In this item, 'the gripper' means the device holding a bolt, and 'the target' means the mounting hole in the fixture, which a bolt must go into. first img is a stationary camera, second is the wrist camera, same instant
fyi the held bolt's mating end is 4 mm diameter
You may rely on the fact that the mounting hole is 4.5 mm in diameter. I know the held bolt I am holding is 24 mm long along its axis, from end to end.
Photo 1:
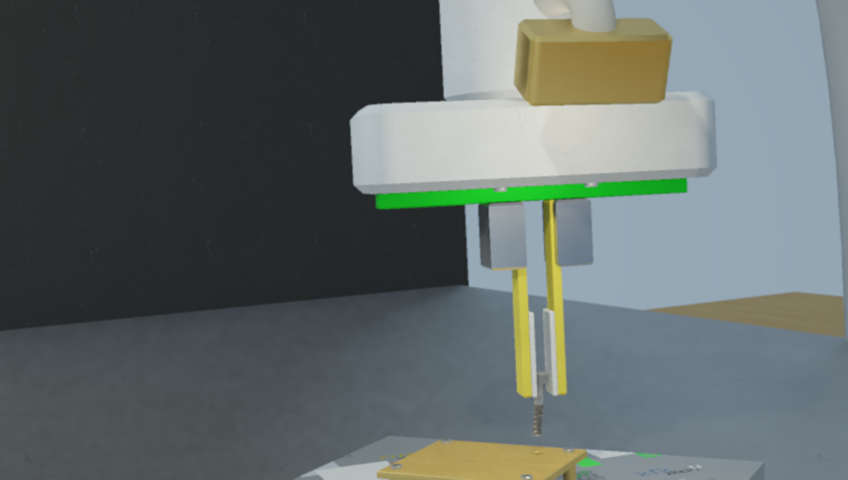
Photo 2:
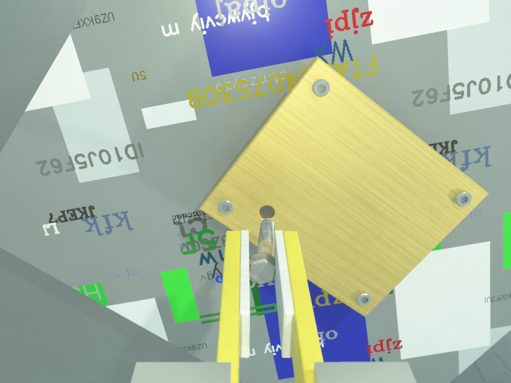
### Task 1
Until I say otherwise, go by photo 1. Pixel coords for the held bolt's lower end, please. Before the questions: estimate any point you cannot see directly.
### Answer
x=537, y=435
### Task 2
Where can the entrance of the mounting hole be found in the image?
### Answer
x=537, y=453
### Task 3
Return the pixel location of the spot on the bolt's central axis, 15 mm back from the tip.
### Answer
x=538, y=396
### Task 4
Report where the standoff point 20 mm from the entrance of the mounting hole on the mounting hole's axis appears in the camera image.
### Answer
x=535, y=401
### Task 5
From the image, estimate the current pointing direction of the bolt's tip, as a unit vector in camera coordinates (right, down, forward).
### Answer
[-0.05, 1.00, 0.03]
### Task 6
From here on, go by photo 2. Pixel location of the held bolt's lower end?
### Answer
x=267, y=224
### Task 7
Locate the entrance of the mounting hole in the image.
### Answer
x=266, y=212
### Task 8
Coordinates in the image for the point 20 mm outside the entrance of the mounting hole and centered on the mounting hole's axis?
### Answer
x=270, y=247
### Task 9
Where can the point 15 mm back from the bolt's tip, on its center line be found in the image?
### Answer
x=264, y=252
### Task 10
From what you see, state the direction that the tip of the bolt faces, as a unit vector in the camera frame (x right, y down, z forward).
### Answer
[0.08, -0.40, 0.91]
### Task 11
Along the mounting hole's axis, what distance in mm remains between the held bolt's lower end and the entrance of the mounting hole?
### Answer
7 mm
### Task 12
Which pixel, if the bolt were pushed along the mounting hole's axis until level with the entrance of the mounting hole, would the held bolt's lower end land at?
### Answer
x=266, y=213
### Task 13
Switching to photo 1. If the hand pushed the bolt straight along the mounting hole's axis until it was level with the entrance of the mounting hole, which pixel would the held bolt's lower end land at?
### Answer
x=537, y=453
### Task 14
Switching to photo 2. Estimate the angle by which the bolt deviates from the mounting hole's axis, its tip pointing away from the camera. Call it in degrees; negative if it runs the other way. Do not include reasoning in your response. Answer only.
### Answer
0
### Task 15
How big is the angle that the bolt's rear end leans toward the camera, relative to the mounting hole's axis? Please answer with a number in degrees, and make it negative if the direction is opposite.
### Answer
0
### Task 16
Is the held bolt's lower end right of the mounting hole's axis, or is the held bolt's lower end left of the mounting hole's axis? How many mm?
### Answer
0 mm
